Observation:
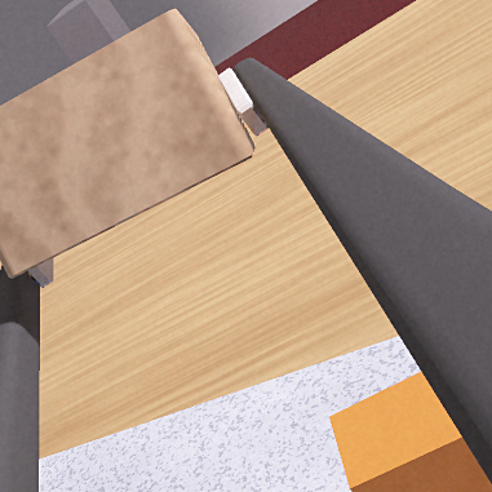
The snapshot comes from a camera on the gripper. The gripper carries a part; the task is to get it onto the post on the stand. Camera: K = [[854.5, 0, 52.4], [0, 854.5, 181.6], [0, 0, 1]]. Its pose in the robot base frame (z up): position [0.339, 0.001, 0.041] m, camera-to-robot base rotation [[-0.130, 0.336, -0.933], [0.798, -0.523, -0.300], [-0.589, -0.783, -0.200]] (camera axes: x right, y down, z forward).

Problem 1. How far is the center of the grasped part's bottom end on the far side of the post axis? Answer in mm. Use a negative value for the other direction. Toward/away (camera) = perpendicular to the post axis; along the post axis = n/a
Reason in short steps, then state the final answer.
Lower end at (144, 207), post at (391, 425)
Gap along the axis ≈ 40.7 mm
Pushed straight on, it lands at (292, 409)
Its miss has a component of 66.6 px farther from the camera
Scale that way ≈ 4.15 px/mm
Offset = 66.6 / 4.15 = 16.0 mm
Final answer: 16.0
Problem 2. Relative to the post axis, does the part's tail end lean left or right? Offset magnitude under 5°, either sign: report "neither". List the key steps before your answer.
Lower end at (144, 207)
20 mm back along its center line: (82, 87)
If it were straight, that would be at (64, 98)
The difference has a component of 19.3 px right
At about 6.91 px/mm, that's 19.3 / 6.91 = 2.8 mm
Its tail end leans asin(2.8 / 20) = 8° that way, so its lower end points left
Final answer: Right
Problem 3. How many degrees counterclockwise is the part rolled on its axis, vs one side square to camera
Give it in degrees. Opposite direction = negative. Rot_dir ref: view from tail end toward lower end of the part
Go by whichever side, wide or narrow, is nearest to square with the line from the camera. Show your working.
Across its lower end, its midline runs from (41, 260) to (255, 151)
Square to the camera, that would run from (37, 262) to (254, 151)
So it's rolled about 10° clockwise
Final answer: -10
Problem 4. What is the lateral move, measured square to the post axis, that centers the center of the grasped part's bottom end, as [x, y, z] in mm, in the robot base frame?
[13.7, 13.3, 0.0]
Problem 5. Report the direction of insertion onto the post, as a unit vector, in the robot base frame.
[0.00, 0.00, -1.00]
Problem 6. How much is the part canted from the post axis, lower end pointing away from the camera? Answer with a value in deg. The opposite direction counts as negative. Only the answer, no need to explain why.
-15
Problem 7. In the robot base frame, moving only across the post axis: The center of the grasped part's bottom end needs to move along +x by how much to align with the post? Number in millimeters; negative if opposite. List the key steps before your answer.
Move right ≈ 10.3 mm, along [-0.20, 0.98, 0.00]
Move farther from the camera ≈ -16.0 mm, along [-0.98, -0.20, 0.00]
x: 10.3 × -0.2 + -16.0 × -0.98 = 13.6 mm
Final answer: 13.6
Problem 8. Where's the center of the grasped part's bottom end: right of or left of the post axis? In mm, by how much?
Left, 10.3 mm
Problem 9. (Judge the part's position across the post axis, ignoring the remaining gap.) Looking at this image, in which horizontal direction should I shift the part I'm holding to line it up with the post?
To the right.
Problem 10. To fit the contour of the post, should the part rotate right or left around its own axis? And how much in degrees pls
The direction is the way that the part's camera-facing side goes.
Left, 3°
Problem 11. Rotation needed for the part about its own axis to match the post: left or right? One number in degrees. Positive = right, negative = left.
-3
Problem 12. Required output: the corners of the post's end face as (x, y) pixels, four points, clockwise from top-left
(328, 416), (428, 367), (464, 435), (349, 488)
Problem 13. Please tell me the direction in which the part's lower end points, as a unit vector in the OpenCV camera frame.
[0.46, 0.89, -0.05]
